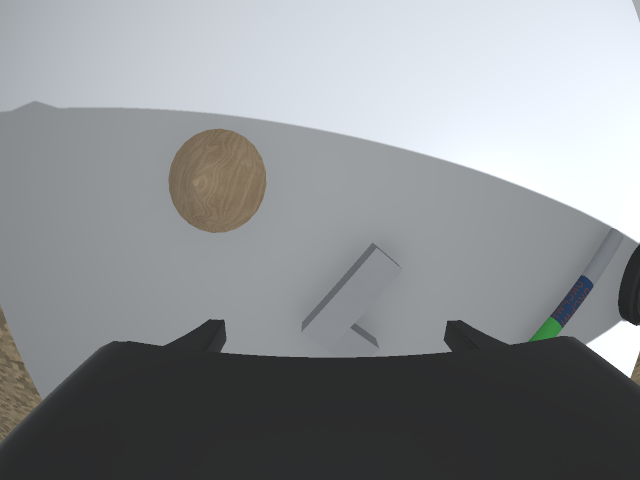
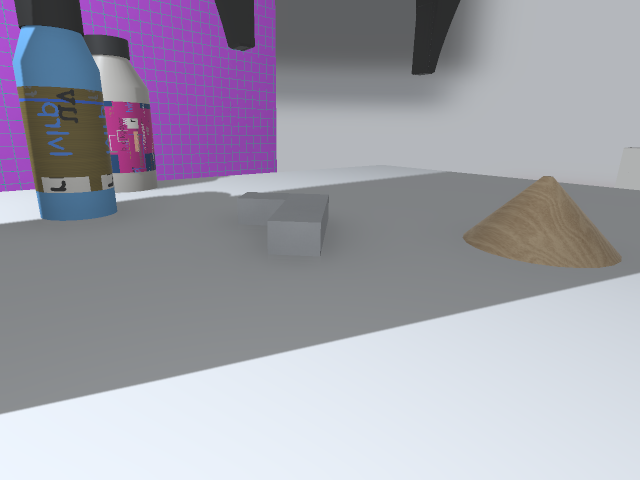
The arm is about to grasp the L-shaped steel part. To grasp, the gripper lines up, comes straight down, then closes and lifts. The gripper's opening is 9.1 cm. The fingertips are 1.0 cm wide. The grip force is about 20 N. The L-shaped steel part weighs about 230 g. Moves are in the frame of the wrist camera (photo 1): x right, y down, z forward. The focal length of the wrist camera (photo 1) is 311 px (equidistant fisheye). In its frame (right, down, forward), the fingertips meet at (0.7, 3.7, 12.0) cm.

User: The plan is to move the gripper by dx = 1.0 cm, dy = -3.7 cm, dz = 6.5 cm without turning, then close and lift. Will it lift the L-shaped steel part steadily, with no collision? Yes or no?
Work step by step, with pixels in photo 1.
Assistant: Open fingertips: (271, 238) and (421, 241)
Their height above the table: 0.7 cm
Way in: clear.
The fingers overlap it by 0.7 cm from their tips.
They only catch its edge, so the first finger pushes it aside.
Answer: No

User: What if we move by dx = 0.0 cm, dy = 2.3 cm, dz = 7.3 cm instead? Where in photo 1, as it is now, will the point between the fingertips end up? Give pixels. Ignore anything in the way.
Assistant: (331, 333)

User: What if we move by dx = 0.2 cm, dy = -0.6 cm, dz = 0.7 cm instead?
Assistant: (341, 315)

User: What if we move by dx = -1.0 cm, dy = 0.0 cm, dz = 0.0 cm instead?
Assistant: (312, 333)

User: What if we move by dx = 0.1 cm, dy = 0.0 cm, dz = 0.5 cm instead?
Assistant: (340, 330)

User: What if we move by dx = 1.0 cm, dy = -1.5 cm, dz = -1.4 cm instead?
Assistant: (369, 303)

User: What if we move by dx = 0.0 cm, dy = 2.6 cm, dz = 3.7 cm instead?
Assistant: (333, 359)

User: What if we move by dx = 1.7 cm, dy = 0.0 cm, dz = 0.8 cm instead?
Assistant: (378, 327)

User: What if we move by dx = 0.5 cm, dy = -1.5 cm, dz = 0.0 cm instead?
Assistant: (352, 296)
